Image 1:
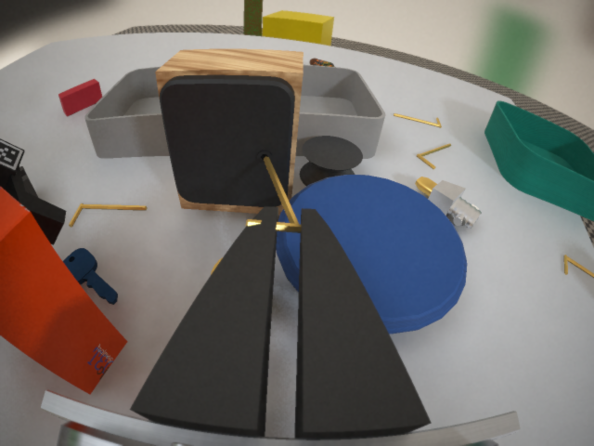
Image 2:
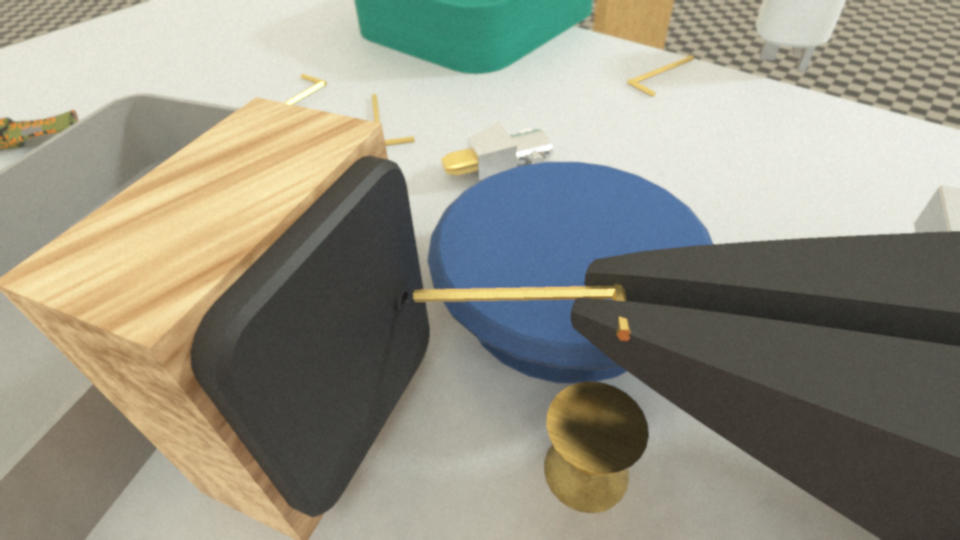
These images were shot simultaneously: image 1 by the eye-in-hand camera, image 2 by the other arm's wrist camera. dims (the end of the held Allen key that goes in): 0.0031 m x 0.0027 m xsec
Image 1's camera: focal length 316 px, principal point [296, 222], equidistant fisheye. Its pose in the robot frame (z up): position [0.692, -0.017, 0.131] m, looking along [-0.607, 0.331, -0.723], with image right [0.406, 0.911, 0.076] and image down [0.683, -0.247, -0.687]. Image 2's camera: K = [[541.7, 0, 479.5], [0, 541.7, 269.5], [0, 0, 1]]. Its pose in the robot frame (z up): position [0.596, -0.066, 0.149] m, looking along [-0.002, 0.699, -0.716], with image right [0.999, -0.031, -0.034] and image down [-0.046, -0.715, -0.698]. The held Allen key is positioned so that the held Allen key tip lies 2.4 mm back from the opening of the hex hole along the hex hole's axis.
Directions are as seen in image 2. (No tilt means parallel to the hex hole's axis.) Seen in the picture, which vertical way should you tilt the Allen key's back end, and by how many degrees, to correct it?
Down, 17.7°
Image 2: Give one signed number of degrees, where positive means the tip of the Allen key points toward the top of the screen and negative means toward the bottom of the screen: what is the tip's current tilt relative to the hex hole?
-17.7
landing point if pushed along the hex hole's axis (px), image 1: [266, 156]
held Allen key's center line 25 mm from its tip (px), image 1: [278, 188]
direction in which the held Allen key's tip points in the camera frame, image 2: [-0.98, 0.03, 0.18]
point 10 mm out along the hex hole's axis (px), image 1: [262, 170]
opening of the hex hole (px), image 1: [264, 157]
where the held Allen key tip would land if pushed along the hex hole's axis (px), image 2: [406, 293]
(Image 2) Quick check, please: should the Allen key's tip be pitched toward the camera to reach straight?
No
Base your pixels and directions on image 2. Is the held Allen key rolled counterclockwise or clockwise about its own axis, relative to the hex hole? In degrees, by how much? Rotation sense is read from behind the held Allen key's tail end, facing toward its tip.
Unclear from this view: probably between 41.0 deg clockwise and 3.0 deg clockwise. A closer look or another angle would help.
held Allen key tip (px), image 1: [266, 159]
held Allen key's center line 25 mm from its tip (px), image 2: [512, 294]
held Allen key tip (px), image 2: [414, 295]
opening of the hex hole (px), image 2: [404, 298]
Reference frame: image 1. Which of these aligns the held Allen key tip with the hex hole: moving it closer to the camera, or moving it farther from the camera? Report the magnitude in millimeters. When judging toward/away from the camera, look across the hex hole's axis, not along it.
1.0 mm farther
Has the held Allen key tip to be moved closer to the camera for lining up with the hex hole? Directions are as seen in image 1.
no
